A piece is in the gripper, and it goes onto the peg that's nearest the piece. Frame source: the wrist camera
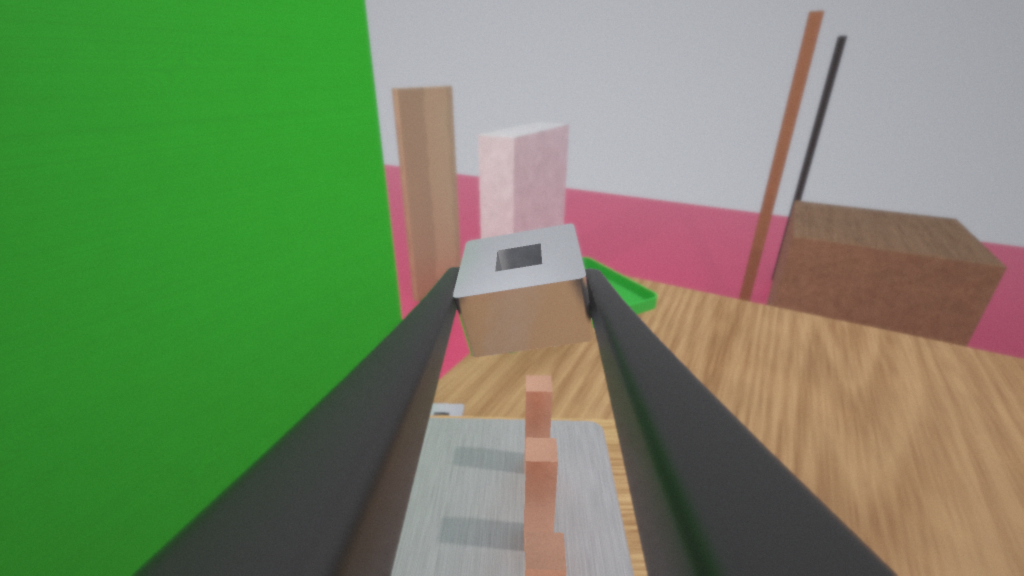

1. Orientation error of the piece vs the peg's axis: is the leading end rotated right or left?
Right

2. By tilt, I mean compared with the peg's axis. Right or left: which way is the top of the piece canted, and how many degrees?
Left, 11 degrees

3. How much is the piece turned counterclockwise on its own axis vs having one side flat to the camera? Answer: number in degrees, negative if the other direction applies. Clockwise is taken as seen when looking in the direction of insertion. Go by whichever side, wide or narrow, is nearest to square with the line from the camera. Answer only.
-6

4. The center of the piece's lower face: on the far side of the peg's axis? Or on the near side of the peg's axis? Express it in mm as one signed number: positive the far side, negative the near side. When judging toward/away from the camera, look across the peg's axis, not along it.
-0.4

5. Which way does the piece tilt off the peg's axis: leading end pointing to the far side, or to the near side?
Far side
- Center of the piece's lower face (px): (530, 314)
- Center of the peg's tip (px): (541, 449)
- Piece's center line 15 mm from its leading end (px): (520, 266)
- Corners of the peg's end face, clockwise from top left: (525, 437), (556, 438), (558, 461), (525, 461)
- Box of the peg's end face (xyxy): [525, 437, 558, 461]
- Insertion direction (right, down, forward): [0.00, 0.90, 0.43]
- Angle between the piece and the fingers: 85 degrees
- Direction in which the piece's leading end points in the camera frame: [0.19, 0.84, 0.50]
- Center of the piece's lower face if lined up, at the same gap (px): (546, 314)
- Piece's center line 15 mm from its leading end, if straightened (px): (532, 263)
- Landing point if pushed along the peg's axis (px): (527, 449)
